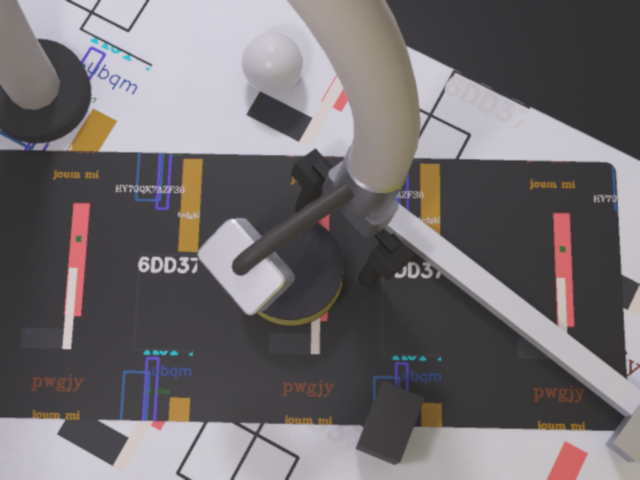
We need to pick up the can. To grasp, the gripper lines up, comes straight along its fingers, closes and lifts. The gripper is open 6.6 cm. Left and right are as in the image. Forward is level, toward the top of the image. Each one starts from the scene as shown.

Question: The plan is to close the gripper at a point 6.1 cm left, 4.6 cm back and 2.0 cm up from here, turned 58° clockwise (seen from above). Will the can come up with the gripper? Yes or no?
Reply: No

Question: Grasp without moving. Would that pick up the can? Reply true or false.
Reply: false
